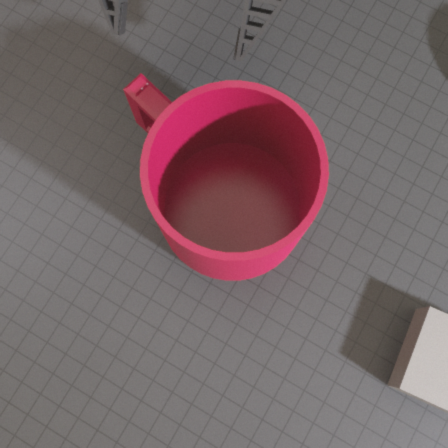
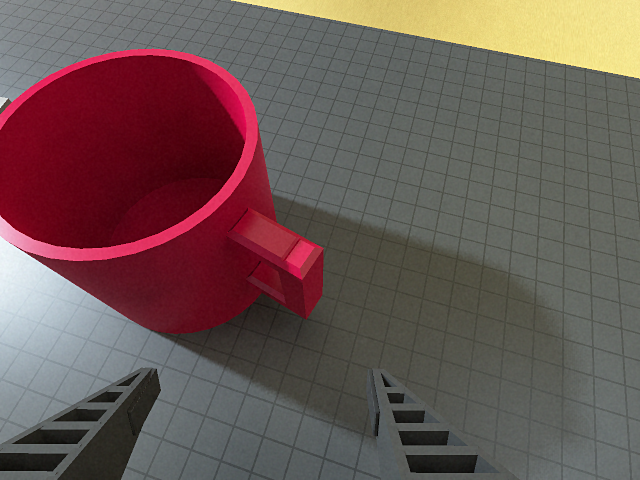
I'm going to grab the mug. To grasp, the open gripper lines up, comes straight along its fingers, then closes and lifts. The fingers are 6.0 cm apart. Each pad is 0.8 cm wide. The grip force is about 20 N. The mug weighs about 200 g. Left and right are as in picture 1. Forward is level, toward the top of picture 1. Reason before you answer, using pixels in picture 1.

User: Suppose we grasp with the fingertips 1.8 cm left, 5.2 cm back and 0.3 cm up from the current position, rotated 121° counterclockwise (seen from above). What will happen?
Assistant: Open fingertips: (124, 84) and (156, 193)
Their height above the table: 5.0 cm
Way in: a finger hits the mug at (147, 199).
Answer: A finger hits the mug on the way in.
